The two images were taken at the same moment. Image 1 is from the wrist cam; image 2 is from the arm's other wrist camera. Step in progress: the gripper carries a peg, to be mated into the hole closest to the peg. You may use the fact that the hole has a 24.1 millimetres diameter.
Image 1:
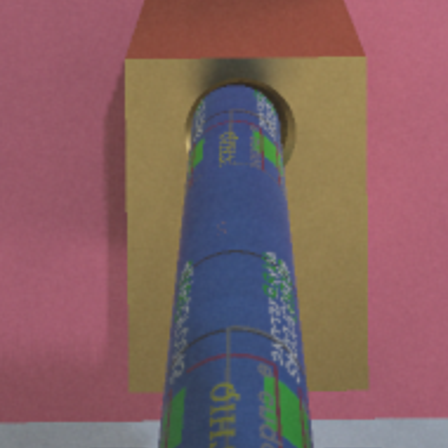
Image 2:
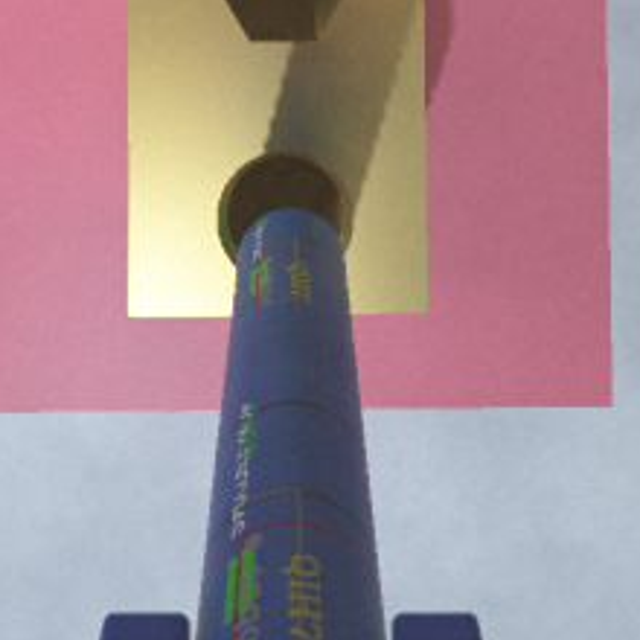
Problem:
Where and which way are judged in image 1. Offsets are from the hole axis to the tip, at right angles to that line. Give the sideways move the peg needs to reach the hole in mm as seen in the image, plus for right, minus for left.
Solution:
+1.2 mm
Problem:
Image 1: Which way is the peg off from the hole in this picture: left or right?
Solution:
left
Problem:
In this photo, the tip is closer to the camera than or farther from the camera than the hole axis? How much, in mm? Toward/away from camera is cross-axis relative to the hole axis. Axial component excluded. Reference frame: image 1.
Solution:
closer, 5.0 mm
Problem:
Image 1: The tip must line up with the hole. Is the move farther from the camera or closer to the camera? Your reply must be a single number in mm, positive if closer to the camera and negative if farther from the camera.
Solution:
-5.0
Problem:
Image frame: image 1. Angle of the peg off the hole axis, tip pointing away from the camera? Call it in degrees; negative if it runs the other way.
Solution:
-1
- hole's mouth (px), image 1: (240, 133)
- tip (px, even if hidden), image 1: (235, 124)
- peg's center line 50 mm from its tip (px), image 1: (235, 288)
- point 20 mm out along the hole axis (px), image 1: (241, 183)
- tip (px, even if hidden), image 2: (291, 258)
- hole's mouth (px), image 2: (285, 219)
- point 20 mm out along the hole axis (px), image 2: (284, 277)
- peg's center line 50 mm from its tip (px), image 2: (291, 453)
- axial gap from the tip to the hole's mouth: 5.1 mm
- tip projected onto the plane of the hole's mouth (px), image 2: (291, 244)
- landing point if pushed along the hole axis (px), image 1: (235, 113)
